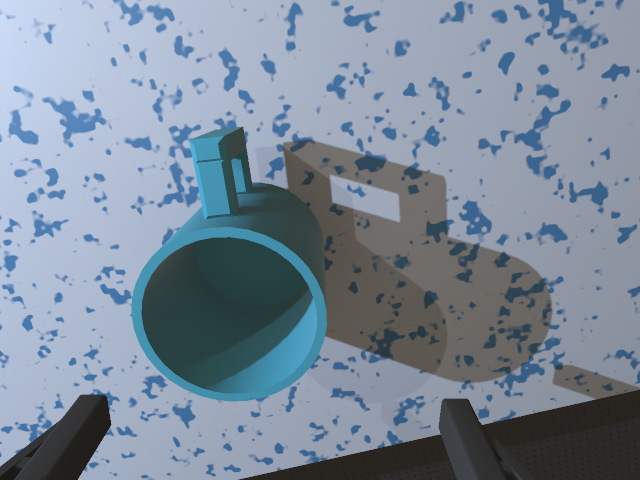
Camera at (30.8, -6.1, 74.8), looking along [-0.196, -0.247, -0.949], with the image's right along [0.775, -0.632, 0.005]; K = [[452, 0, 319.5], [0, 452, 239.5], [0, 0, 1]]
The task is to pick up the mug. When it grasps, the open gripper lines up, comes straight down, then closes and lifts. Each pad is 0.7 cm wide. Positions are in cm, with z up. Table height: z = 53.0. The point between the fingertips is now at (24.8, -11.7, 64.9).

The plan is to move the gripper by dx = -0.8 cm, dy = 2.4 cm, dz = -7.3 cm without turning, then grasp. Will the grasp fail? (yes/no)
no

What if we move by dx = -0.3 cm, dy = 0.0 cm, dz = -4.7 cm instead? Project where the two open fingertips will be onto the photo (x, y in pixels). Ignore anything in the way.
(159, 328) and (399, 331)

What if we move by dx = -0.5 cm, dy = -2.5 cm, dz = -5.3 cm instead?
(208, 366) and (431, 369)

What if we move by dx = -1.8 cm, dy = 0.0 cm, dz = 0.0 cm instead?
(65, 444) and (386, 447)

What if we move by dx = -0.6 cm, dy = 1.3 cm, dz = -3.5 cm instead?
(116, 323) and (377, 326)

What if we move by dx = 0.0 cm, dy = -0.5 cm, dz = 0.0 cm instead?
(122, 420) and (449, 424)
